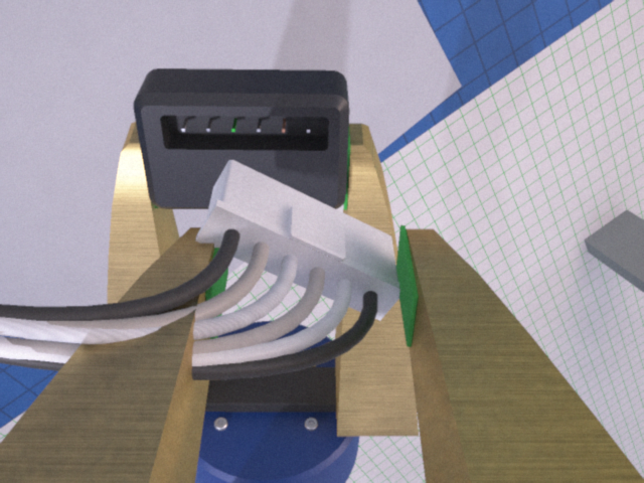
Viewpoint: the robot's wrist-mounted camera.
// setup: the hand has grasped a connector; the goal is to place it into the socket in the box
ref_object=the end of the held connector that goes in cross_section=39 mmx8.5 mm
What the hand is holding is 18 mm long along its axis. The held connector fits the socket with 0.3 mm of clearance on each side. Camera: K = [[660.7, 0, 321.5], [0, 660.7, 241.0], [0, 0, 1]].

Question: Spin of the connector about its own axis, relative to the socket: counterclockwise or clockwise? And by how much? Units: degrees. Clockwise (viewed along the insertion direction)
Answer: 29.3 deg clockwise
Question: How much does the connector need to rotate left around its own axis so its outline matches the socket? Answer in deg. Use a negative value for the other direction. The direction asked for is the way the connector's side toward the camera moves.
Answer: 29.3
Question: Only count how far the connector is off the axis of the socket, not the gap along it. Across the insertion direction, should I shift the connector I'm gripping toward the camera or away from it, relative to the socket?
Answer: I should shift it toward the camera.
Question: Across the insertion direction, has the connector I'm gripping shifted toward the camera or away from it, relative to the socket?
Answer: It has shifted away from the camera.
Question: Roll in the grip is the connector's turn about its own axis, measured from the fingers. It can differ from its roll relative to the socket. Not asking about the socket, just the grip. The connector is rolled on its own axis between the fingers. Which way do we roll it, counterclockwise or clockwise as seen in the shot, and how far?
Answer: Counterclockwise, 29.3°
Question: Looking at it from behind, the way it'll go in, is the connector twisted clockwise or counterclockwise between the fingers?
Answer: clockwise
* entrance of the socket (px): (245, 133)
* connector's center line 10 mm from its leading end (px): (304, 241)
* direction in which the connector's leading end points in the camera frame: [-0.01, -0.60, 0.80]
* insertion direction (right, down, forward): [-0.01, -0.61, 0.79]
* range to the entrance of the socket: 16.1 cm
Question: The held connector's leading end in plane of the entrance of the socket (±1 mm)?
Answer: no
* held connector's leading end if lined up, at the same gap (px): (234, 194)
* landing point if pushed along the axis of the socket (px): (306, 150)
